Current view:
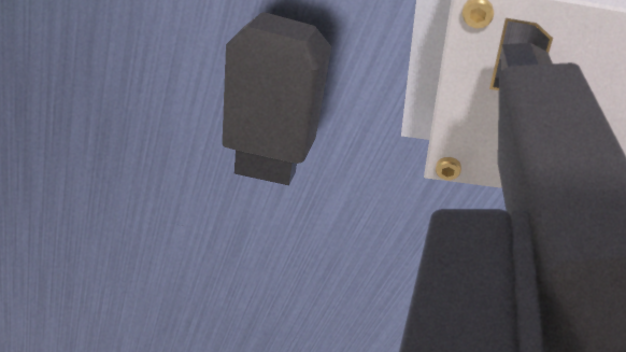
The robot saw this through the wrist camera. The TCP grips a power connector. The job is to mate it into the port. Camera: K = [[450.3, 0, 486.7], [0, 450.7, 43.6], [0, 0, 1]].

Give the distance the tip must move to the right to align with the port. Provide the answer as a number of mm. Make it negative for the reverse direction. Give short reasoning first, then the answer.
Tip at [523, 77], port at [521, 58]
Gap along the axis ≈ 6.9 mm
Pushed straight in, it lands at [521, 58]
Its miss has a component of 0.5 px to the left
Scale that way ≈ 4.84 px/mm
Offset = 0.5 / 4.84 = 0.1 mm
Final answer: 0.1
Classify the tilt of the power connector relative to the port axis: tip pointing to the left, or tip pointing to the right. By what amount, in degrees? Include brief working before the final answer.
Tip at [523, 77]
30 mm back along its center line: [563, 203]
If it were straight, that would be at [538, 201]
The difference has a component of 24.5 px to the right
At about 7.37 px/mm, that's 24.5 / 7.37 = 3.3 mm
Its tail end leans asin(3.3 / 30) = 6° that way, so its tip points to the left
Final answer: left, 6°
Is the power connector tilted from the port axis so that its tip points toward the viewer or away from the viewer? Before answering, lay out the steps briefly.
If it were straight, the power connector would be seen about 34° from end-on
It's seen about 37° from end-on
Its tail end leans 37 - 34 = 3° away from the viewer, so its tip points toward the viewer
Final answer: toward
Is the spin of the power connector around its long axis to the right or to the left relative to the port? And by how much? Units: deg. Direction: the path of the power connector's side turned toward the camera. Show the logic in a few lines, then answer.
Across its tip, its midline runs from [500, 78] to [545, 76]
Matched to the port, that would run from [501, 75] to [545, 79]
So it's rolled about 10° to the left
Final answer: left, 10°
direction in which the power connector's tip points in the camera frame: [-0.11, -0.51, 0.85]
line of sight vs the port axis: 32°
